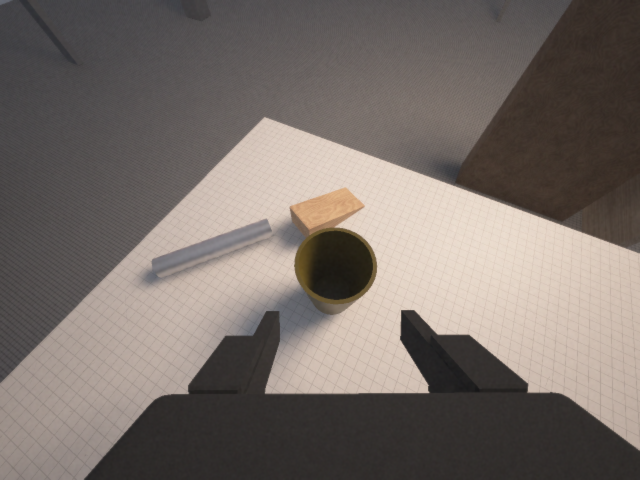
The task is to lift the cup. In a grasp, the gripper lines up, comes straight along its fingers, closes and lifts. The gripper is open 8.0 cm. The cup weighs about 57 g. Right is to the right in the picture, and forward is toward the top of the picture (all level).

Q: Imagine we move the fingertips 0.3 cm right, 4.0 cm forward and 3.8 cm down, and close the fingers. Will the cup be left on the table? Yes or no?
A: No

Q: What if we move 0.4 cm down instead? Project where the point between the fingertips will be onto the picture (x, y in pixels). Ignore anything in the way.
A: [339, 326]

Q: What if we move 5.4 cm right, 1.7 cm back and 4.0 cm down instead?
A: [406, 355]

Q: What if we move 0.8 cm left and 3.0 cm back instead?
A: [328, 375]

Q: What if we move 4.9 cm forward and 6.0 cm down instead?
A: [333, 282]
